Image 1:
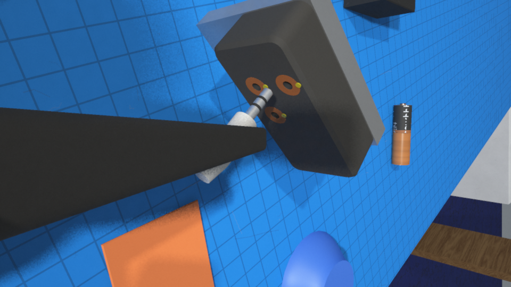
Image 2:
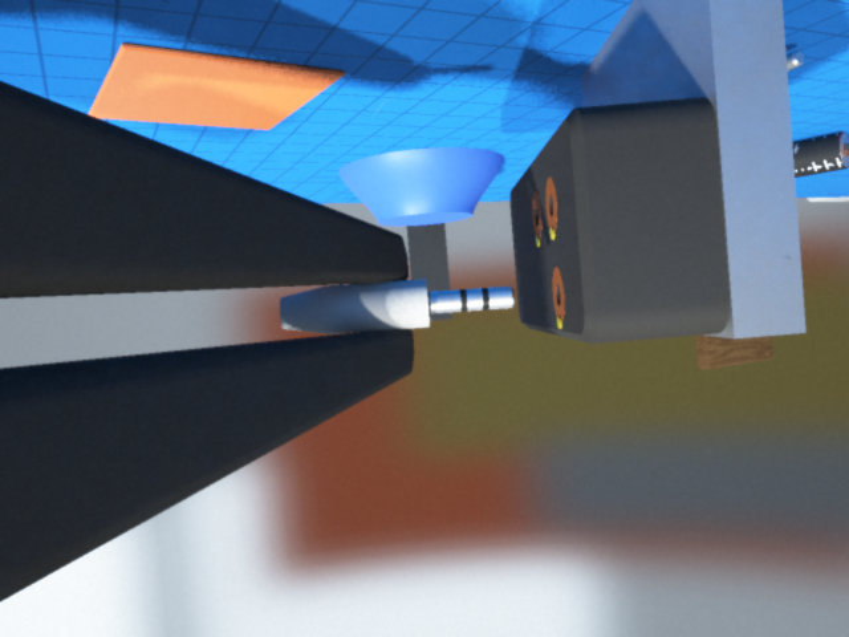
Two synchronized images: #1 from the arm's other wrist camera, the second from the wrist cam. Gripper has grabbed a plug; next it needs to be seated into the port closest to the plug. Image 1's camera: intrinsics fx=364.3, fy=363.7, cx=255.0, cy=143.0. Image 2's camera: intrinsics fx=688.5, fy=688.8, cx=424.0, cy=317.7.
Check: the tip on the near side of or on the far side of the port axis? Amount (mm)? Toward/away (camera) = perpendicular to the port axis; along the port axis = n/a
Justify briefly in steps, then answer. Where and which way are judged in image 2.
Image 2: tip at (513, 296), port at (558, 294)
Image 1: tip at (268, 91), port at (287, 85)
Let g be the gap along the axis, d the offset away from image 2's camera, and s the offset downward in image 2
s ≈ -0.3 mm
In image 2 it looks 7.1 mm out along the axis: 0.98 g + 0.19 d = 7.1
In image 1 it looks -4.1 mm across the axis (right is positive): 0.79 d + 0.62 s = -4.1
Solving: g = 8.2 mm, d = -5.0 mm
=> Near side, 5.0 mm
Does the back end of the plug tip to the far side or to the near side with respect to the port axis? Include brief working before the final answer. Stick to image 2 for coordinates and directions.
If it were straight, the plug would be seen about 83° from end-on
It's seen about 81° from end-on
Its back end leans 83 - 81 = 2° to the near side, so its tip points to the far side
=> Near side
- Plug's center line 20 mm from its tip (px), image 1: (235, 134)
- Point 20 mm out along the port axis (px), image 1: (259, 127)
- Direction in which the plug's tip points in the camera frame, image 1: [0.52, -0.73, 0.44]
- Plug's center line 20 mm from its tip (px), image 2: (389, 305)
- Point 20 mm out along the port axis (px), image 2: (439, 304)
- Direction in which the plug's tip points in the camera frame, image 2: [1.00, -0.07, 0.03]
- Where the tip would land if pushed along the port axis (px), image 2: (564, 292)
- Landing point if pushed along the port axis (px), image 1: (280, 74)
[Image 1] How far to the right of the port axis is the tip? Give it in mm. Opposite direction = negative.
-4.2
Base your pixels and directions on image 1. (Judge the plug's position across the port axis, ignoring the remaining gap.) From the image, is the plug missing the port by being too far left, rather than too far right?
Yes
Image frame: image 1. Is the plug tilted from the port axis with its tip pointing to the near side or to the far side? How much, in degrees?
Far side, 1°
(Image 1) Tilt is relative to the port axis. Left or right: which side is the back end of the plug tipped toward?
Left
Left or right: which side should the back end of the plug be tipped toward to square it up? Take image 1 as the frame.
Right
